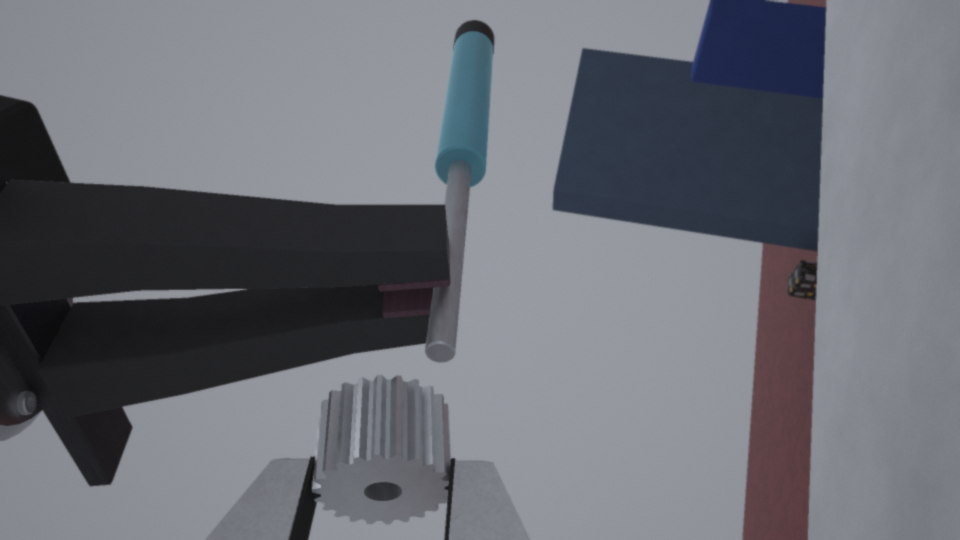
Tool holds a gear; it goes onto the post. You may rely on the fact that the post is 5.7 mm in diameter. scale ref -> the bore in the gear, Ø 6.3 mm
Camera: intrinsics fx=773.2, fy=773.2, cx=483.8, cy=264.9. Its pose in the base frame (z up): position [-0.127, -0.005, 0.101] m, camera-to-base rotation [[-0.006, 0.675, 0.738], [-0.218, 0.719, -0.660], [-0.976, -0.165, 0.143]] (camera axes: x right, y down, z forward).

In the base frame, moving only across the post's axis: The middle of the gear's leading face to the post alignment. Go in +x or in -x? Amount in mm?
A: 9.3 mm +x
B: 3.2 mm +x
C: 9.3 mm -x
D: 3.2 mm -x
D

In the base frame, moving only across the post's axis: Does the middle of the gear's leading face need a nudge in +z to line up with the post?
No

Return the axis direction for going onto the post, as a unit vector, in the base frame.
[0.15, -0.97, 0.18]

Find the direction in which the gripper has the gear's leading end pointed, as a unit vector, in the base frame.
[0.04, -0.96, 0.29]

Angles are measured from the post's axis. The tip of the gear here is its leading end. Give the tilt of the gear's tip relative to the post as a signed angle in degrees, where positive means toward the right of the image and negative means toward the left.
-7°

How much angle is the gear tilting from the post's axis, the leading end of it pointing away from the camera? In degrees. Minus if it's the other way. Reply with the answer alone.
-5

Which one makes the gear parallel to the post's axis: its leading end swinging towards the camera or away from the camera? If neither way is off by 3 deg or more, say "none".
Away

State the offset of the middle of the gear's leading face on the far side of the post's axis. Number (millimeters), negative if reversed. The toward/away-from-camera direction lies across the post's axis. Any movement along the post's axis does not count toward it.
4.5

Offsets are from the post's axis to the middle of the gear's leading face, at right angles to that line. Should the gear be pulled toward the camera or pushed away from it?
pulled
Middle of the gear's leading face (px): (384, 413)
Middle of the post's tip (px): (440, 353)
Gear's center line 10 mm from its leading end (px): (383, 463)
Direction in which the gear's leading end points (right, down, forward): [-0.07, -0.71, 0.70]
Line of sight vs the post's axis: 46 deg
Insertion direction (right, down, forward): [0.03, -0.63, 0.78]
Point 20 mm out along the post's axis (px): (430, 438)
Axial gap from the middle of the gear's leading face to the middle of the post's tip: 12.2 mm
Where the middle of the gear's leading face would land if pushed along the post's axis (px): (393, 364)
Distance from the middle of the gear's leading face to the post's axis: 9.5 mm
